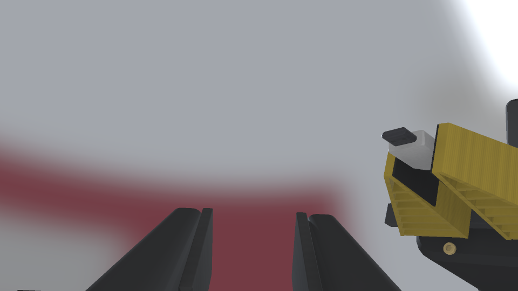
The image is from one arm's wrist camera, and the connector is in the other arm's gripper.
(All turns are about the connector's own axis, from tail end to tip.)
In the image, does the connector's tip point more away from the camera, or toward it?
toward

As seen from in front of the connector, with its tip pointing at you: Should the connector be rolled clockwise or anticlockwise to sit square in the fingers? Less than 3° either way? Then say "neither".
clockwise
